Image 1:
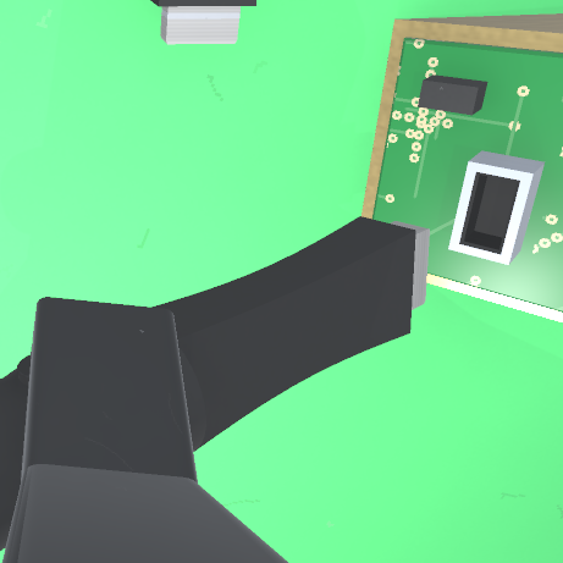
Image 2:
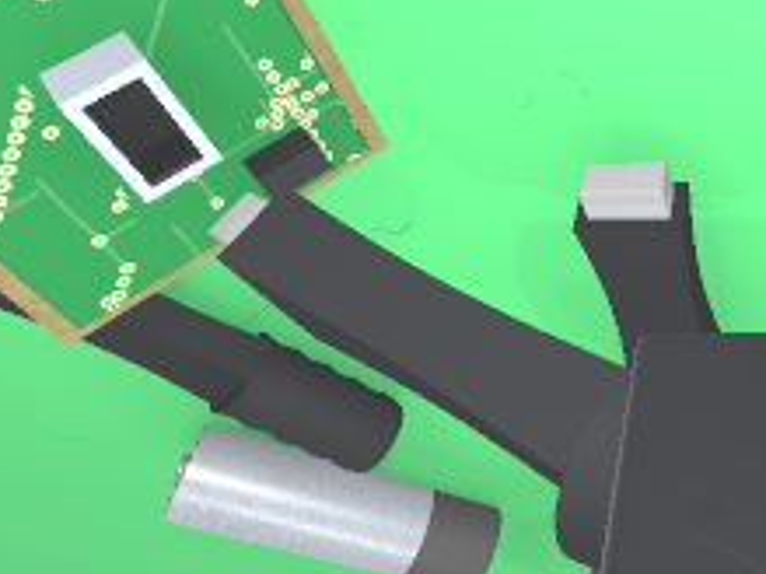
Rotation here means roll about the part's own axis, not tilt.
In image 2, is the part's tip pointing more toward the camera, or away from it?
away
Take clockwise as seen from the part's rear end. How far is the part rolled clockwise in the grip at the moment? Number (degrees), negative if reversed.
-24
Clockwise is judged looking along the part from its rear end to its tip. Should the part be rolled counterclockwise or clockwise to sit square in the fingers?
clockwise
